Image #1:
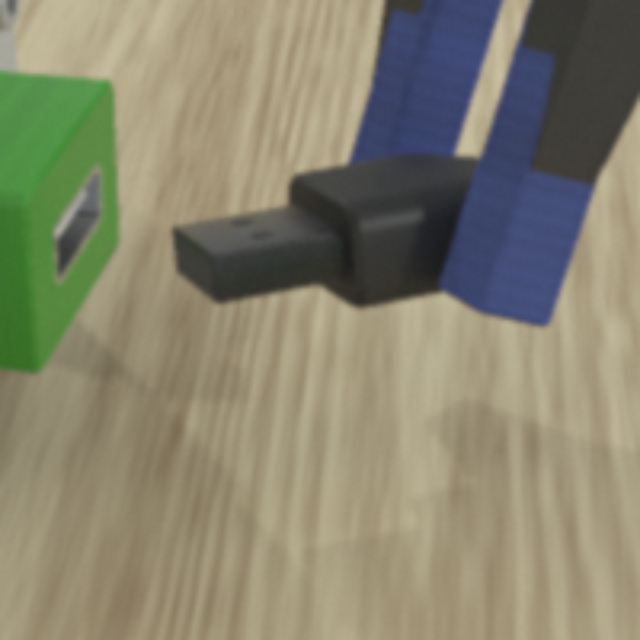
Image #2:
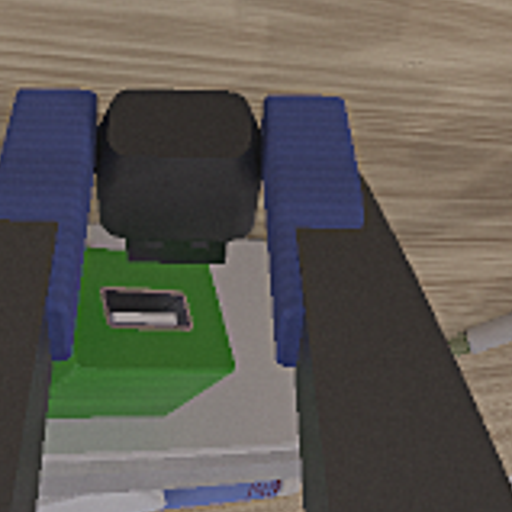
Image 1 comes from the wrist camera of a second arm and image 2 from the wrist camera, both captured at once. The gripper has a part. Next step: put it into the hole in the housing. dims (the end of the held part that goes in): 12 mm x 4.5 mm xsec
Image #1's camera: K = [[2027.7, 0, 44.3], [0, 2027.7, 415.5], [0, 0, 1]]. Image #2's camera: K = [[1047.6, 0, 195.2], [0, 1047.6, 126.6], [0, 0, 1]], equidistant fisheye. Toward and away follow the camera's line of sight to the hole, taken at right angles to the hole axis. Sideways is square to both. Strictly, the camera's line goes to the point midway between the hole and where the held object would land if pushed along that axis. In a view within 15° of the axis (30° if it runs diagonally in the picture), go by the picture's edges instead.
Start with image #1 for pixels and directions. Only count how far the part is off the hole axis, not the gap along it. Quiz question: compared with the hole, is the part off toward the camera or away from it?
Away from it
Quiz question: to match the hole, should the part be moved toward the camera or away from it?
Toward it
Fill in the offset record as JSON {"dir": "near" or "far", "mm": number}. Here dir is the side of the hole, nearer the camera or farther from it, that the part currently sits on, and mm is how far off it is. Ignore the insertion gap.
{"dir": "far", "mm": 2.7}
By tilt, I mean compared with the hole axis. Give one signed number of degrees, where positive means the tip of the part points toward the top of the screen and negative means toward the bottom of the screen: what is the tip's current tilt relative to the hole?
-16
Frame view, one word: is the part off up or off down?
down
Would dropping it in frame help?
No
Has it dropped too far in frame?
Yes
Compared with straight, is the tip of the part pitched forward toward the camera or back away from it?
The tip is pitched forward toward the camera.
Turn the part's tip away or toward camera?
away
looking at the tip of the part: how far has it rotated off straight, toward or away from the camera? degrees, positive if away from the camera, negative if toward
-29°
